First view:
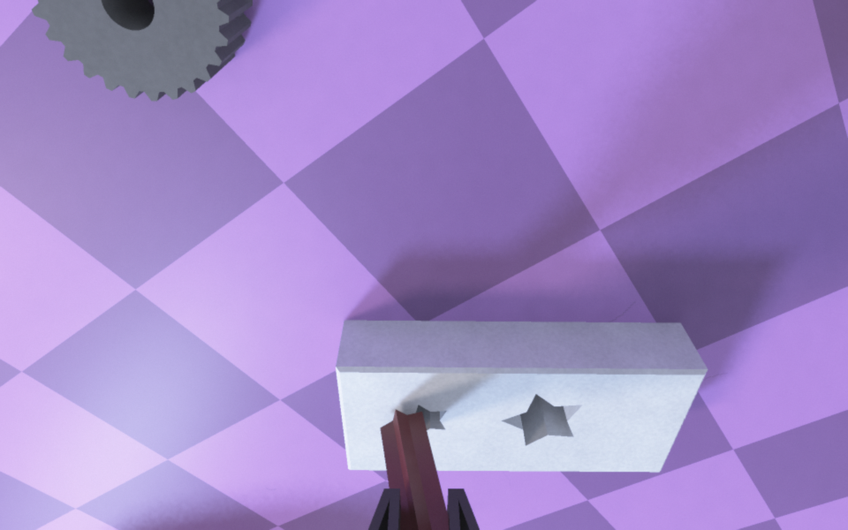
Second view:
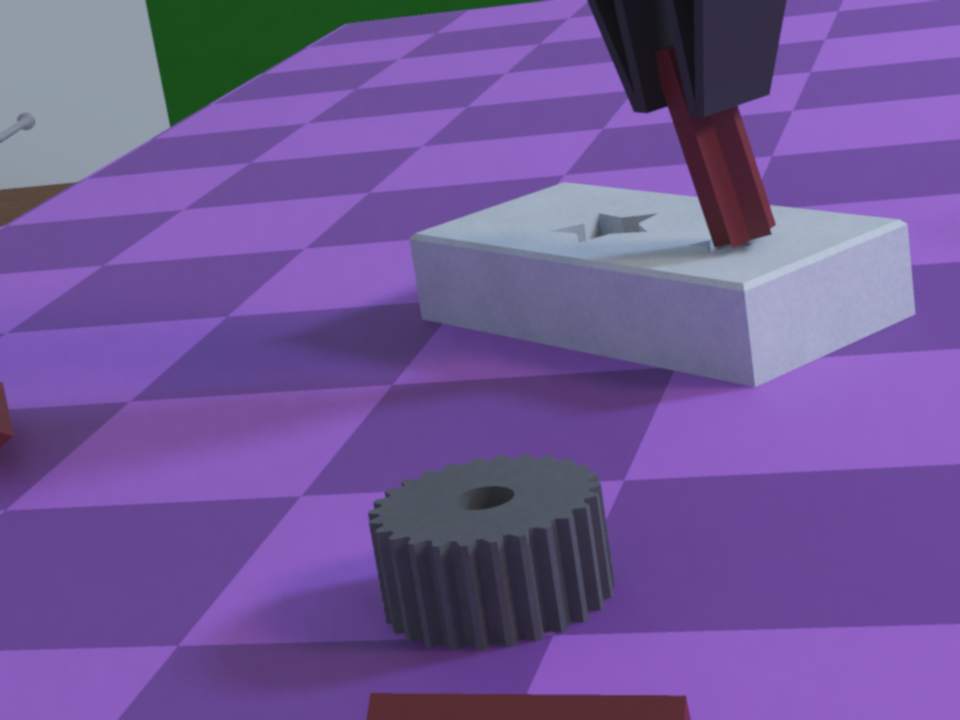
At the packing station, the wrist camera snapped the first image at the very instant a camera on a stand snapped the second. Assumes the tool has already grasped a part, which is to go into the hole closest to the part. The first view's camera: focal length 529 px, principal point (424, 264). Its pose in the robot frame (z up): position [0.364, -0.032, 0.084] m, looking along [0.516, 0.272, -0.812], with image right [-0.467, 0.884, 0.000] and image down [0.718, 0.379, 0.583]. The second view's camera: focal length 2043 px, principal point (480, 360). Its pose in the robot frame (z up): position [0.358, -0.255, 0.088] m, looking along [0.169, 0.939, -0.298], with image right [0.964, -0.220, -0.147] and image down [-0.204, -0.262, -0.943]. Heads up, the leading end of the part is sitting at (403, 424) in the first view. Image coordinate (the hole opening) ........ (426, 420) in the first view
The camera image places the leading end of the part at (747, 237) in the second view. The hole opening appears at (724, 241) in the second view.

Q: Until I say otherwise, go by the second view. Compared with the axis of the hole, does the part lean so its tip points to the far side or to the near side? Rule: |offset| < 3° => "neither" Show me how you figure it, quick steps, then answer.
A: If it were straight, the part would be seen about 75° from end-on
It's seen about 79° from end-on
Its back end leans 79 - 75 = 4° to the far side, so its tip points to the near side
Answer: Near side
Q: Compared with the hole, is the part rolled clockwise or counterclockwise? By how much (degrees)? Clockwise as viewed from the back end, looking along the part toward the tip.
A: Counterclockwise, 1°
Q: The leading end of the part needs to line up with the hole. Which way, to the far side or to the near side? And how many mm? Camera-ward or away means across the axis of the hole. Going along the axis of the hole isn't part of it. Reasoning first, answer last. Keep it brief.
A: The second view: tip at (747, 237), hole at (724, 241)
The first view: tip at (403, 424), hole at (426, 420)
Let g be the gap along the axis, d the offset away from the second view's camera, and s the offset to the right in the second view
s ≈ 3.2 mm
In the second view it looks 0.2 mm out along the axis: 0.97 g + 0.26 d = 0.2
In the first view it looks -4.6 mm across the axis (right is positive): 0.69 d - 0.72 s = -4.6
Solving: g = 1.1 mm, d = -3.3 mm
Answer: Far side, 3.3 mm
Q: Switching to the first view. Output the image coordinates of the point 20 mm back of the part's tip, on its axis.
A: (421, 512)
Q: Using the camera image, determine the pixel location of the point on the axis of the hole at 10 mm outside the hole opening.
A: (426, 463)
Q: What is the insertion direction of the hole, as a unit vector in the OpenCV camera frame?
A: [0.00, -0.58, 0.81]
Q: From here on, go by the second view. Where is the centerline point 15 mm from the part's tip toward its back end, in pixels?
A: (713, 134)
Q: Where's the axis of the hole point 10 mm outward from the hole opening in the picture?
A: (716, 172)
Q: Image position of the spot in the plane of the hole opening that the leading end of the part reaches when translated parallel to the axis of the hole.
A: (748, 245)
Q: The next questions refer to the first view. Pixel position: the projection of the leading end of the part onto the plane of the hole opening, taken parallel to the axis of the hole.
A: (403, 419)
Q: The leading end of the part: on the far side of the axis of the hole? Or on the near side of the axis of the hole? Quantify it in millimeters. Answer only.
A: Near side, 0.1 mm
